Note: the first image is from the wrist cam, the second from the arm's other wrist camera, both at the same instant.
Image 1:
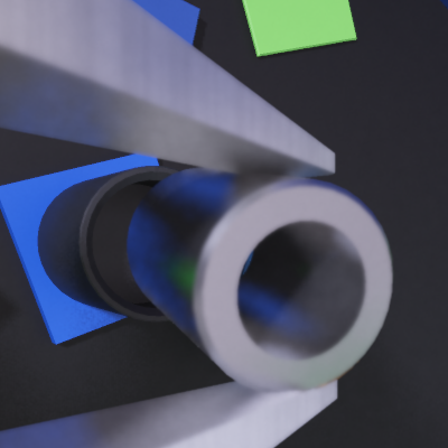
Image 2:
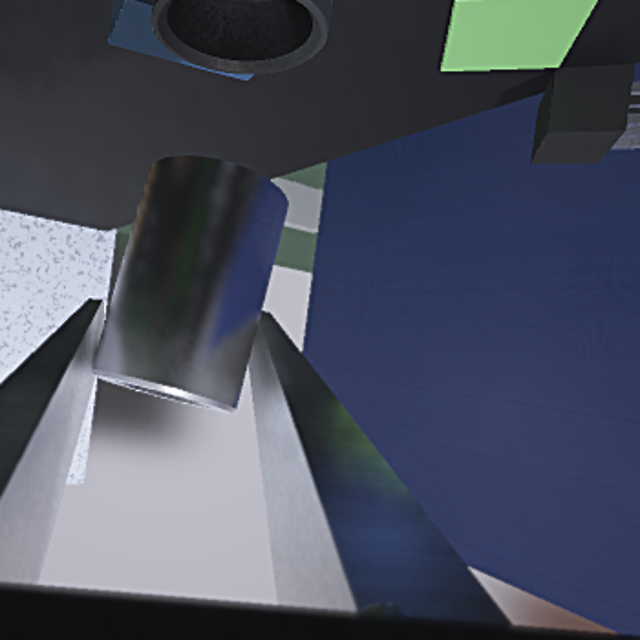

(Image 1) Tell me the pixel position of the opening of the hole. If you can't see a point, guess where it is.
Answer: x=160, y=244

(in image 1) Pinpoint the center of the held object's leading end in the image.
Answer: x=206, y=245

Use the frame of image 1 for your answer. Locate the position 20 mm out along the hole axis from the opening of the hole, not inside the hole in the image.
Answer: x=192, y=245

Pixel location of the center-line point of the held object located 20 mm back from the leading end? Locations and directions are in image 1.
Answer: x=240, y=261

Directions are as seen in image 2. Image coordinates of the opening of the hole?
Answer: x=237, y=34

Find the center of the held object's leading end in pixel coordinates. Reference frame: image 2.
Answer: x=217, y=192

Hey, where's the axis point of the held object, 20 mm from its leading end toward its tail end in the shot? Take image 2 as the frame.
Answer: x=194, y=275

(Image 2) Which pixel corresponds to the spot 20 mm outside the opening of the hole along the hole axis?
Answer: x=226, y=119

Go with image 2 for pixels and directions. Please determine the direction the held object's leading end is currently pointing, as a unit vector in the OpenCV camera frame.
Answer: [0.26, -0.96, 0.12]

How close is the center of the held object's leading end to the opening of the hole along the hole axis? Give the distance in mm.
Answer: 38.5 mm

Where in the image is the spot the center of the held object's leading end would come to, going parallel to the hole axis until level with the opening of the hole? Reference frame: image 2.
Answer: x=239, y=22

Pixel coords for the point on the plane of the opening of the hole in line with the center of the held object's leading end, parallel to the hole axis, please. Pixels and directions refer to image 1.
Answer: x=141, y=244

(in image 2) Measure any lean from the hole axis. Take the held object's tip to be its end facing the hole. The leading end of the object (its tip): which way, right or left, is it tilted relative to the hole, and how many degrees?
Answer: Right, 8°

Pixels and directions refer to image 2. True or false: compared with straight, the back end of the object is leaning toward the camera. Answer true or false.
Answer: true

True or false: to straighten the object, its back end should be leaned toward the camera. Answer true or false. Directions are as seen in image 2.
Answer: false

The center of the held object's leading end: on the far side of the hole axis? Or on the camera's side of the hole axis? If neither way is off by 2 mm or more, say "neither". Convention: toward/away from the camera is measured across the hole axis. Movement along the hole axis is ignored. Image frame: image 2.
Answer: camera's side

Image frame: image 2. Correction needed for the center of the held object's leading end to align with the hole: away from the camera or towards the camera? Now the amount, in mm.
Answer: 5.1 mm away
